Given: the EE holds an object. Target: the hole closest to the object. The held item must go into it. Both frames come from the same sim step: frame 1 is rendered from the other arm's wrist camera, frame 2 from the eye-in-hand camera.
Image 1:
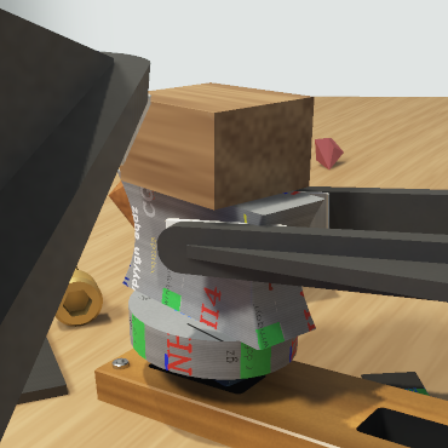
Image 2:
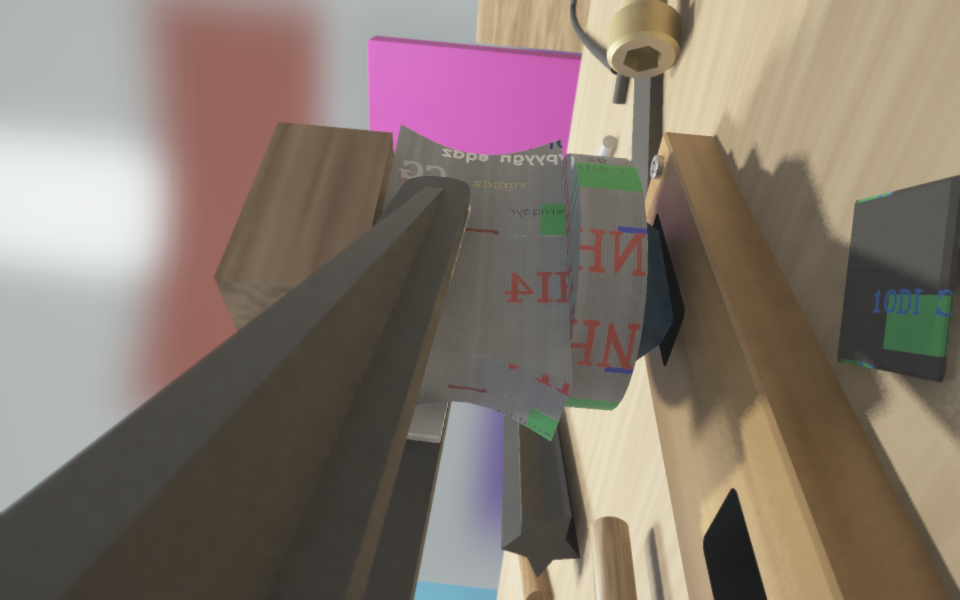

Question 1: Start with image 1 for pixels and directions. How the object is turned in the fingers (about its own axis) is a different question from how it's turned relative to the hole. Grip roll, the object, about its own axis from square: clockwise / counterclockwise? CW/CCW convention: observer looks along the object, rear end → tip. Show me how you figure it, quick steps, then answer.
Across its tip, its midline runs from (201, 372) to (222, 364)
Square in the fingers, that would run from (205, 374) to (217, 363)
So it's rolled about 25° clockwise
So: Clockwise
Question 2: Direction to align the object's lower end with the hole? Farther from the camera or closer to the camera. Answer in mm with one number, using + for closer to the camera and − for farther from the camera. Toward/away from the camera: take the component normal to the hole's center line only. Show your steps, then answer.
Image 1: tip at (211, 368), hole at (205, 370)
Image 2: tip at (659, 286), hole at (660, 284)
Let g be the gap along the axis, d the offset away from image 1's camera, and s the offset to the right in image 1
s ≈ 1.8 mm
In image 1 it looks 0.4 mm out along the axis: 0.89 g + 0.45 d = 0.4
In image 2 it looks 0.3 mm across the axis (down is positive): -1.0 d - 0.03 s = 0.3
Solving: g = 0.6 mm, d = -0.4 mm
So: -0.4
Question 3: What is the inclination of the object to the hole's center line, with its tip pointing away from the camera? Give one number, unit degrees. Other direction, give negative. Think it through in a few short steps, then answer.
Tip at (211, 368)
50 mm back along its center line: (212, 192)
If it were straight, that would be at (203, 192)
The difference has a component of 0.8 px closer to the camera
At about 0.97 px/mm, that's 0.8 / 0.97 = 0.8 mm
Its rear end leans asin(0.8 / 50) = 1° that way, so its tip points farther from the camera
So: +1
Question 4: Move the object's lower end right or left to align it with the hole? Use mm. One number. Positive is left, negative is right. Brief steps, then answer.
Tip at (211, 368), hole at (205, 370)
Gap along the axis ≈ 0.7 mm
Pushed straight in, it lands at (211, 370)
Its miss has a component of 6.3 px right
Scale that way ≈ 3.57 px/mm
Offset = 6.3 / 3.57 = 1.8 mm
So: +1.8
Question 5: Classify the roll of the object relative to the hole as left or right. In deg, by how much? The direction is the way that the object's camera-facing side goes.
Left, 14°
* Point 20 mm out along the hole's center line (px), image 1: (202, 304)
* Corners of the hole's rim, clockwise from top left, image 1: (145, 366), (175, 349), (268, 375), (239, 395)
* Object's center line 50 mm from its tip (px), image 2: (395, 262)
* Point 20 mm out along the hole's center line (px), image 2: (556, 273)
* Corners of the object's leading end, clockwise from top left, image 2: (658, 231), (673, 320), (660, 344), (647, 257)
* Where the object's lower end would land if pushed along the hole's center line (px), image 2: (662, 286)
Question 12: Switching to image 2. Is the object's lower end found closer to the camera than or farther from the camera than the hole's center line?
Closer
